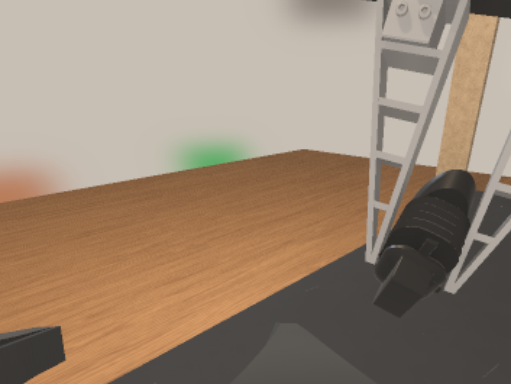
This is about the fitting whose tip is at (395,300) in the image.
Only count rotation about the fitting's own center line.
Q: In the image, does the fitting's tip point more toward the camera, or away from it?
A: Toward
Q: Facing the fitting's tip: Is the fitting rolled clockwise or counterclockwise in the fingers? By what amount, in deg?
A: 13 deg clockwise
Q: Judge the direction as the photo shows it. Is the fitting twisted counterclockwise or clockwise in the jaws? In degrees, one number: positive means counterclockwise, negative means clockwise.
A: -13
